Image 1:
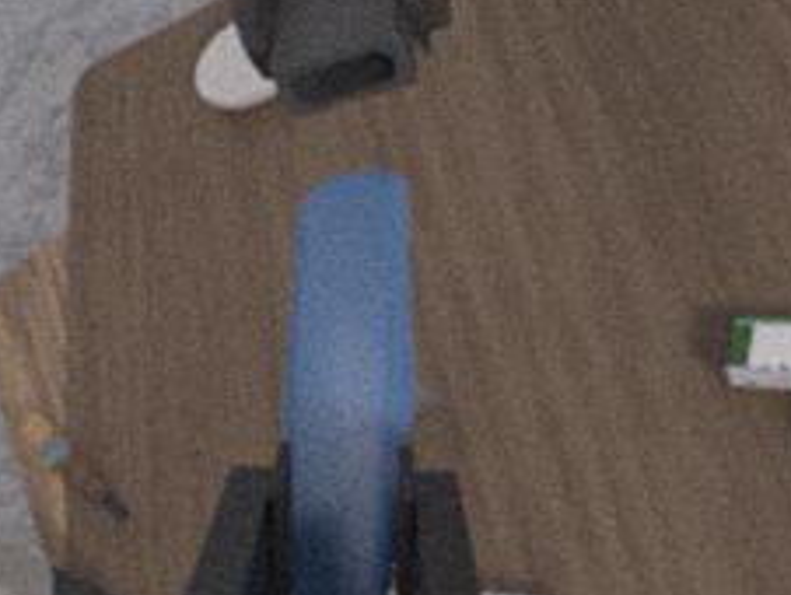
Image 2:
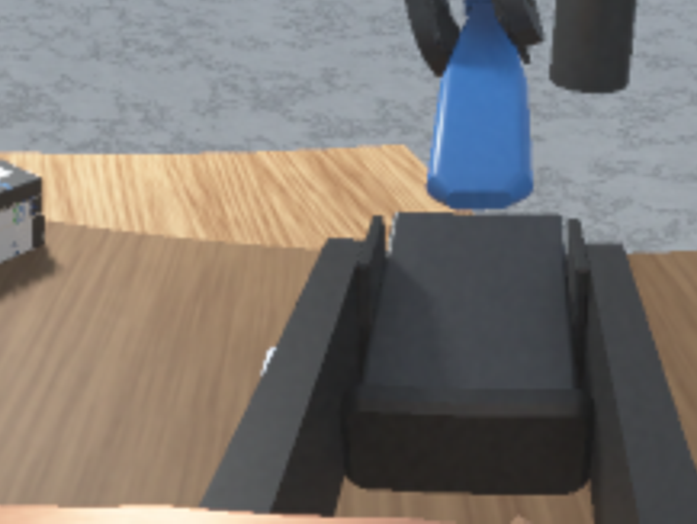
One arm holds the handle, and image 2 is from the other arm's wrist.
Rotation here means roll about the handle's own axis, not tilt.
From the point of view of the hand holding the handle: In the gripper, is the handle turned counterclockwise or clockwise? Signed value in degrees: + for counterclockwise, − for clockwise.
20
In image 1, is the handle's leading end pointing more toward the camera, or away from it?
Away
